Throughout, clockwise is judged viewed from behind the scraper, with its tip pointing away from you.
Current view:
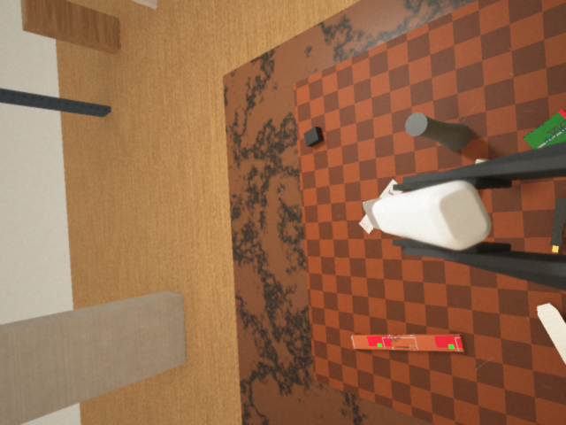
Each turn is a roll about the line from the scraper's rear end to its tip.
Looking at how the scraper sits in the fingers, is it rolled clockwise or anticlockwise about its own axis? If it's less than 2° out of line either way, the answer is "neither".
anticlockwise

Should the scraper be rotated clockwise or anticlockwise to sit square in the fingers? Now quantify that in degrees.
clockwise, 26°
